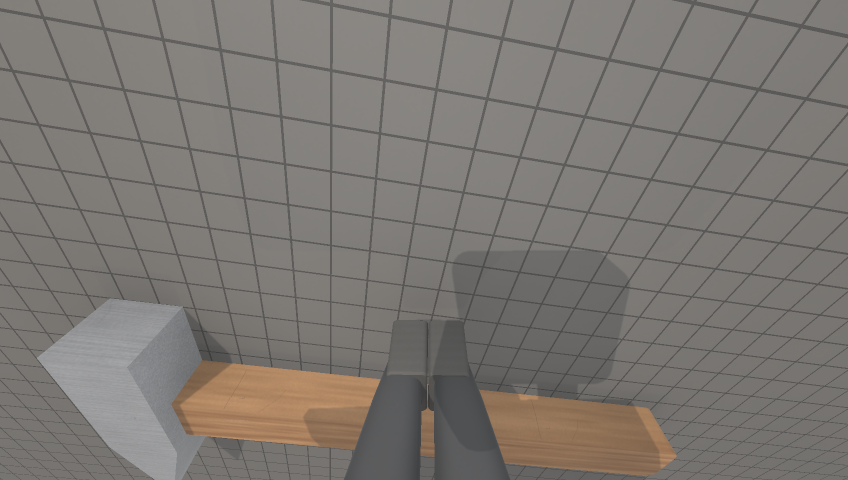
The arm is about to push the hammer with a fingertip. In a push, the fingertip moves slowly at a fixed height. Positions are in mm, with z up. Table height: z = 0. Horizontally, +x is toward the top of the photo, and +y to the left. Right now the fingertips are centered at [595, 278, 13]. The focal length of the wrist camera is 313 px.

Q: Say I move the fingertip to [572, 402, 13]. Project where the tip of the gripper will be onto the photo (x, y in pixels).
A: [68, 379]

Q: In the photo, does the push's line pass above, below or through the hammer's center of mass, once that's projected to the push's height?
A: Above it

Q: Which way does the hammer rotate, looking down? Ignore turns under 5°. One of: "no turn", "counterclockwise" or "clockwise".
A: counterclockwise
